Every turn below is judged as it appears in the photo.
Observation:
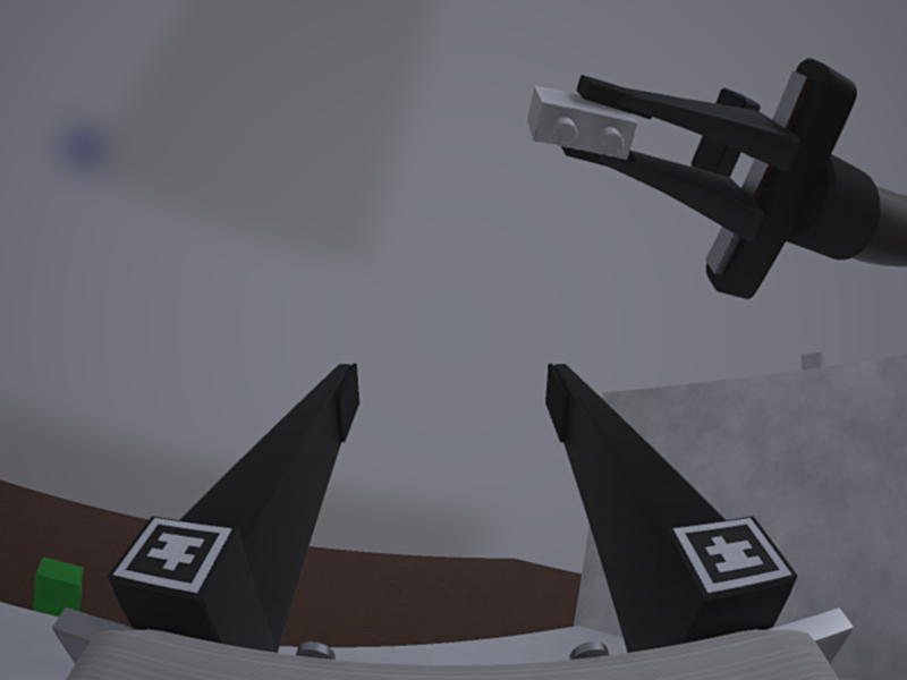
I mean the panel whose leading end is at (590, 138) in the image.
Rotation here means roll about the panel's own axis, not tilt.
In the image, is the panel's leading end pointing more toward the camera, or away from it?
toward

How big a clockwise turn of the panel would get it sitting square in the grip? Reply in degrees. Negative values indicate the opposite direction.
4

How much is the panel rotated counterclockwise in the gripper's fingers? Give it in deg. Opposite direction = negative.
4
